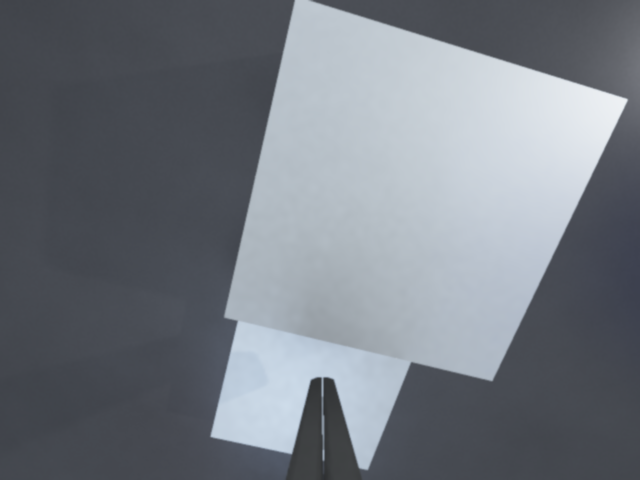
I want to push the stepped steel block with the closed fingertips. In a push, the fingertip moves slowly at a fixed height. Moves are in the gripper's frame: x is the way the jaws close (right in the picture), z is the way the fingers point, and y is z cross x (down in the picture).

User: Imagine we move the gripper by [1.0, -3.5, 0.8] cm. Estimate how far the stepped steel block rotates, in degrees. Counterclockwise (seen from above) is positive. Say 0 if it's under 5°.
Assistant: 0

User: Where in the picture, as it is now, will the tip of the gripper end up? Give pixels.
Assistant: [361, 268]

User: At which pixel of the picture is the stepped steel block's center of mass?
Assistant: [361, 244]

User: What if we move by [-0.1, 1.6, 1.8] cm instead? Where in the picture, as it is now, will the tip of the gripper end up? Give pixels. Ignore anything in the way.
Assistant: [319, 377]
